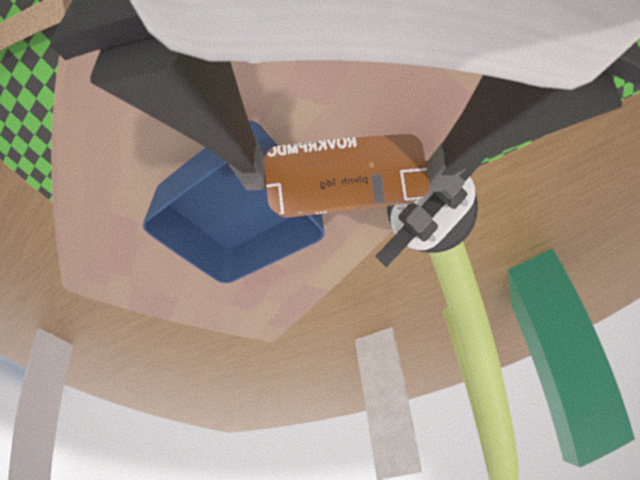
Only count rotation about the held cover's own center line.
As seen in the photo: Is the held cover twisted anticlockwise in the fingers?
yes
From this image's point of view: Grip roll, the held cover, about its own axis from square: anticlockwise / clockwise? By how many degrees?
anticlockwise, 7°
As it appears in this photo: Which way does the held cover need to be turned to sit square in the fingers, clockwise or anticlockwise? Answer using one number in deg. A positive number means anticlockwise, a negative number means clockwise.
-7
